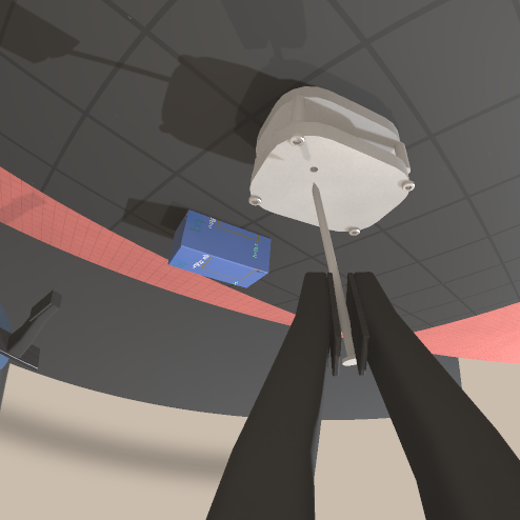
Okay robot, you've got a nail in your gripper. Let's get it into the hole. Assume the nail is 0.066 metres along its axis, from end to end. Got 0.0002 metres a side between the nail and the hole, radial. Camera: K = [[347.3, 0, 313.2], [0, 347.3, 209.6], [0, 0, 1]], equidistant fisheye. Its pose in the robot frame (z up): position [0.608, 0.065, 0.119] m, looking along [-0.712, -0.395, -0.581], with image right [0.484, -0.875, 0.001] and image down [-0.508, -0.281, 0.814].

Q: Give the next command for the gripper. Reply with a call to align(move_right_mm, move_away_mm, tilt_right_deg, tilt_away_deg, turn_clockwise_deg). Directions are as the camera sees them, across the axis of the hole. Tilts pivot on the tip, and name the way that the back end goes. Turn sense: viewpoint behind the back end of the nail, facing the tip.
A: align(0.0, 1.3, -9, 7, 0)

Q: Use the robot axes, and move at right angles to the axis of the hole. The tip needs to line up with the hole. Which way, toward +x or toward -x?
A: -x

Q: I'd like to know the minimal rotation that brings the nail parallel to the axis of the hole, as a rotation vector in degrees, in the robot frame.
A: [-4, -10, 0]

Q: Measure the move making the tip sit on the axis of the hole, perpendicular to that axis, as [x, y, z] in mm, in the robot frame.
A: [-1.1, -0.6, 0.0]

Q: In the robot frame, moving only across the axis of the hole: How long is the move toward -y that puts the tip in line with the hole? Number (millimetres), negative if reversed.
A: 0.6
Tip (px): [313, 182]
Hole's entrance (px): [313, 169]
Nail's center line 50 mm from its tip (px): [341, 307]
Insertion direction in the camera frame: [0.00, -0.81, 0.58]
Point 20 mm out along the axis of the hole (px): [313, 212]
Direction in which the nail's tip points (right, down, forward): [-0.15, -0.73, 0.67]
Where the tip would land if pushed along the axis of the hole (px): [313, 167]
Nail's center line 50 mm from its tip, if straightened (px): [314, 317]
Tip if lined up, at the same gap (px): [313, 185]
